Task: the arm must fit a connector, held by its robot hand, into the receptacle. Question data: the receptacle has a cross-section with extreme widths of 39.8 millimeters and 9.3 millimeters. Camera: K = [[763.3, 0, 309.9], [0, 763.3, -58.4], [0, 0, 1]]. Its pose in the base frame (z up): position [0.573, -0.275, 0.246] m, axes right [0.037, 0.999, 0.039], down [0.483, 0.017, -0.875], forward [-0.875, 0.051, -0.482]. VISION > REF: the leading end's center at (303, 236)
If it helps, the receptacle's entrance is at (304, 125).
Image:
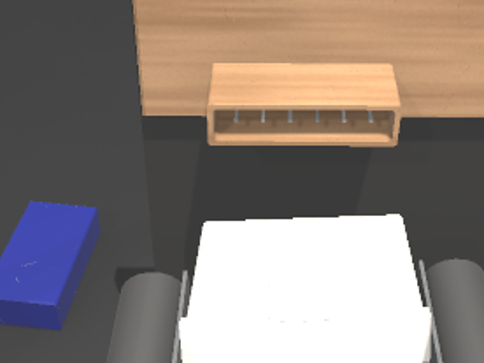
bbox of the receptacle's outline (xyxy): [212, 109, 395, 141]
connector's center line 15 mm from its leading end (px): (304, 289)
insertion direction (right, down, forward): [-0.04, -0.48, 0.87]
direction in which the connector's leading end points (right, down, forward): [-0.02, -0.27, 0.96]
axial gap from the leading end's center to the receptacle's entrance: 24 mm
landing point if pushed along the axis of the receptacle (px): (300, 149)
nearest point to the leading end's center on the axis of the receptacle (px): (307, 210)
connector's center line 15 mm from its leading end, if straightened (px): (305, 304)
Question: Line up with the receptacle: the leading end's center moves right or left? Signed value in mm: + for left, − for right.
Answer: -1
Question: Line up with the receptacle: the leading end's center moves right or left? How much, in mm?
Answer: 1 mm right
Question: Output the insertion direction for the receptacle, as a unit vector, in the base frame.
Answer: [-1.00, 0.00, 0.00]
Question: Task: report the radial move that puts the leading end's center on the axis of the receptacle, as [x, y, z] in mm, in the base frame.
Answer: [0.0, 0.6, 7.1]
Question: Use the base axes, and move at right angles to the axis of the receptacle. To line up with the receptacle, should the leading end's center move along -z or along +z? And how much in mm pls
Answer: 7 mm +z
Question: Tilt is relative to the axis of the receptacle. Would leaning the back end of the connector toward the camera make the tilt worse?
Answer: Yes
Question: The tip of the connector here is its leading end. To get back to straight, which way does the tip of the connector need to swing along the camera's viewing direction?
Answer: Toward the camera
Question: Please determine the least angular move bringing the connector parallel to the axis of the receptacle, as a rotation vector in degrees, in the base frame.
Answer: [0, 13, 1]
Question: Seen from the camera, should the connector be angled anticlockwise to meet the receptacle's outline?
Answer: No
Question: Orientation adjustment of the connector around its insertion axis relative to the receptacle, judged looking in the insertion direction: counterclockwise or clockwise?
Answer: clockwise
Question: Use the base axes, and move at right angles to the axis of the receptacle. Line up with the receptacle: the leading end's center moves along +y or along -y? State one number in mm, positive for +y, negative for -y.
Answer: 1
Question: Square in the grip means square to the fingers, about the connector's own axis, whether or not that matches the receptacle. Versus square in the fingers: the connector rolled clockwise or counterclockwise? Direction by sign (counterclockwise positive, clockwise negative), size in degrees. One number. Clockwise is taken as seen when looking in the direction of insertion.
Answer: 0
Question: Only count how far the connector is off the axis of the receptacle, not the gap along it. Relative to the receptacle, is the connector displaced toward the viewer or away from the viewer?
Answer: Away from the viewer
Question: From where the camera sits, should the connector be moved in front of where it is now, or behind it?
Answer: in front
